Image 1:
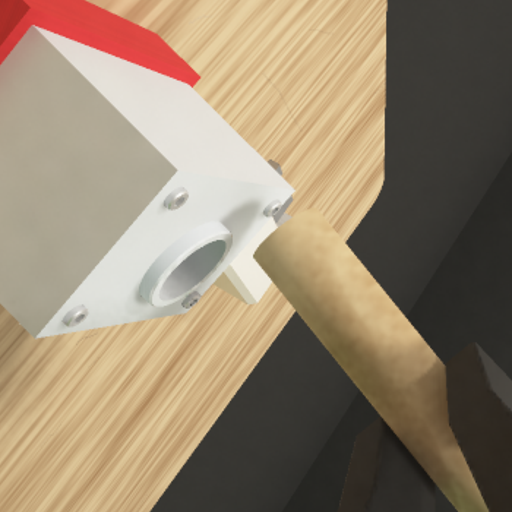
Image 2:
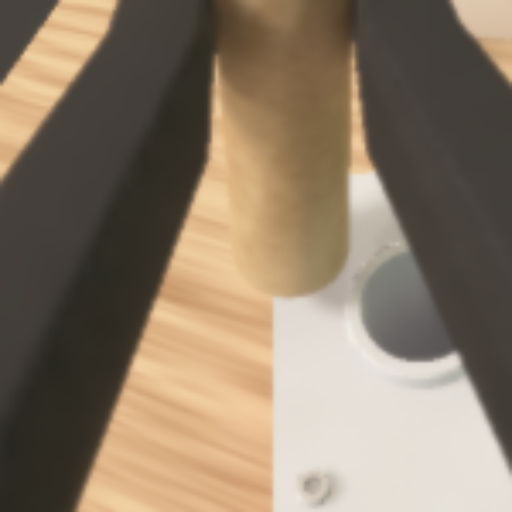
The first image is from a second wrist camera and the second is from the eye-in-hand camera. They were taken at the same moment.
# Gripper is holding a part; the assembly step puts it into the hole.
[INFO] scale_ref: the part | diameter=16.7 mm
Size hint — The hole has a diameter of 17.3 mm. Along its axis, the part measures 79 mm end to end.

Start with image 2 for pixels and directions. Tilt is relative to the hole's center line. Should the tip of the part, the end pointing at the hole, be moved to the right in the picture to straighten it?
Yes
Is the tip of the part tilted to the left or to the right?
The tip is tilted to the left.
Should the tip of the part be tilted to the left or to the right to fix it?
The tip should be tilted to the right.
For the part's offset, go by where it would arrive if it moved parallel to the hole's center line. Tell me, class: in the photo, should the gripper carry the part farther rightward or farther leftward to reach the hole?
It should carry it farther rightward.
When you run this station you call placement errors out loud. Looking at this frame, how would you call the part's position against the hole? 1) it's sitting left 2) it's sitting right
1
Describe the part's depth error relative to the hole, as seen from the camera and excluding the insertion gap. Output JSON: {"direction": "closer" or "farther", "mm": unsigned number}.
{"direction": "farther", "mm": 8.8}
